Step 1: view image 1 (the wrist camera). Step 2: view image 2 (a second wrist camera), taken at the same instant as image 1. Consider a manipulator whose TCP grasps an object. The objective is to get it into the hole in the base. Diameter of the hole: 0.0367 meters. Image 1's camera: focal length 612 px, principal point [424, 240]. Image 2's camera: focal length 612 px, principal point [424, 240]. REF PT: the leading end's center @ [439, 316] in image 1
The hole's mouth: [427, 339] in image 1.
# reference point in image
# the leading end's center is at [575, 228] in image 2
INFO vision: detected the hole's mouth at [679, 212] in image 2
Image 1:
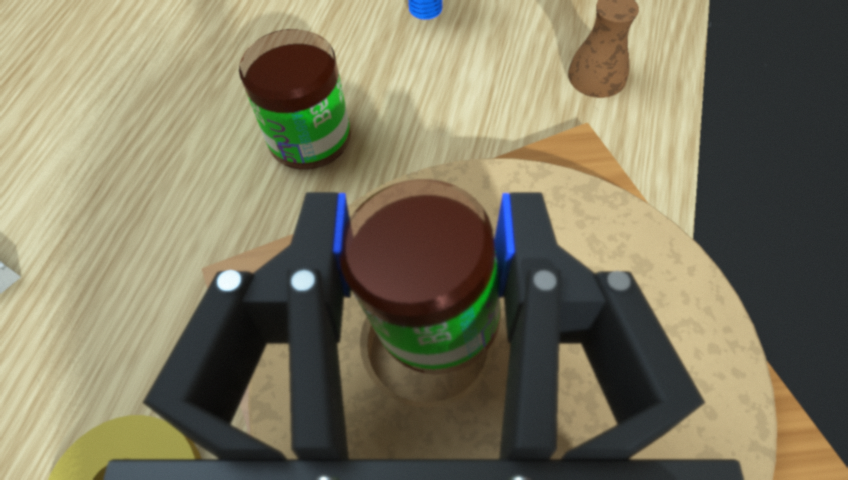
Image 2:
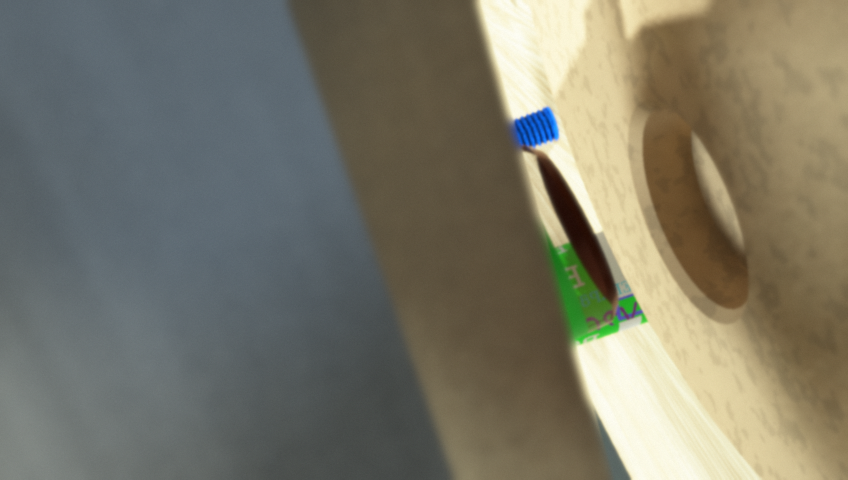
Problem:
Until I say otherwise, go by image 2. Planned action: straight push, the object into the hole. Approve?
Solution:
Not yet. Swing the object's back end 6° up in the image and 2° towards the camera, pivoting on its leading end. Move the object 3.5 mm down in the image and 1.2 mm away from the camera. Then slide it straight in.
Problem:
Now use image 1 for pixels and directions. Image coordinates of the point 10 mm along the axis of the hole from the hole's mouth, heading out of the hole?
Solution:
[426, 327]
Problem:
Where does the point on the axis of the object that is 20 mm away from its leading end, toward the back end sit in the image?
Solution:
[428, 285]
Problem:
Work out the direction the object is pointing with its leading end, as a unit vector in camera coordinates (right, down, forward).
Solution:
[0.15, 0.49, 0.86]
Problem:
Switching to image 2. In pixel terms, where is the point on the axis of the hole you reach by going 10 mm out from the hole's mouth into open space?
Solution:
[624, 231]
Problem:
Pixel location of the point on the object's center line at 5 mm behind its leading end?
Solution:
[549, 240]
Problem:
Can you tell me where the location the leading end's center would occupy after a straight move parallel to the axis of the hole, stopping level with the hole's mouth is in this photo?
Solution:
[674, 193]
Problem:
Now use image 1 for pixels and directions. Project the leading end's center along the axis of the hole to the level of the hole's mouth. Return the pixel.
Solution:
[439, 339]
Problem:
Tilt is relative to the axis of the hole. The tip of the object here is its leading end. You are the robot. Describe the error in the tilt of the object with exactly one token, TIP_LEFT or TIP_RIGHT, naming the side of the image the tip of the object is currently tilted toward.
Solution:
TIP_RIGHT
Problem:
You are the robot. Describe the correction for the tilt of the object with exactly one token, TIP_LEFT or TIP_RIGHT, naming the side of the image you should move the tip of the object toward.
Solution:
TIP_LEFT
